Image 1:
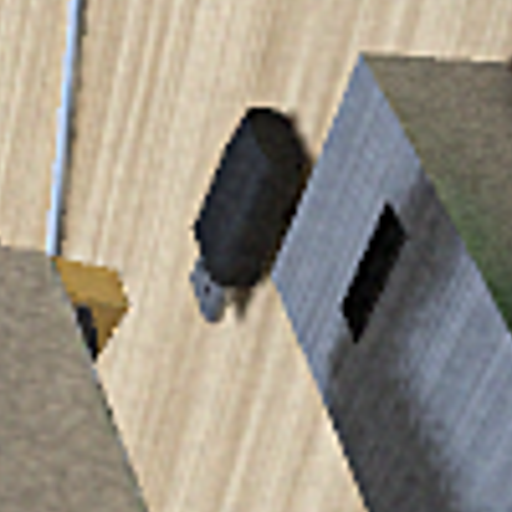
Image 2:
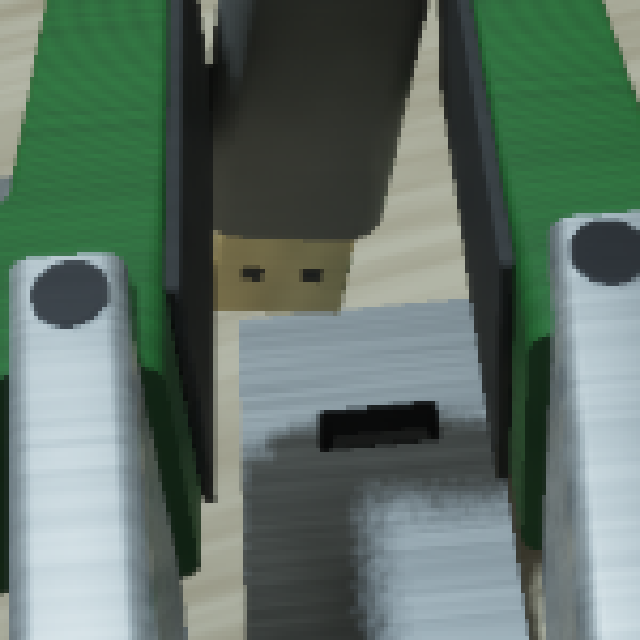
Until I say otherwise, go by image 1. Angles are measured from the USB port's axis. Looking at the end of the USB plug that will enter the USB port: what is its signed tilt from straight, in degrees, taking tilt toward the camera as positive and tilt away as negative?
-8°
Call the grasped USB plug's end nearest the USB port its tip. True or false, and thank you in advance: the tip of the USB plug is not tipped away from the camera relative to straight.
False
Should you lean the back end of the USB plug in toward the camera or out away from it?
away
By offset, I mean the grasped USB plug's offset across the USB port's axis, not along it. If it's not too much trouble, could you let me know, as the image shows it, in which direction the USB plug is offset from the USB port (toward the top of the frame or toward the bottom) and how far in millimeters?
Toward the bottom of the frame, 5.8 mm
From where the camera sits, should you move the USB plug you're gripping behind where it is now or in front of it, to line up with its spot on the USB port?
In front
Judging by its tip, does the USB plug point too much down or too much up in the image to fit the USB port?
down
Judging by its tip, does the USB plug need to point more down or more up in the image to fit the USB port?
up
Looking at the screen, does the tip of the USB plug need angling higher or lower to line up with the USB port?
Higher
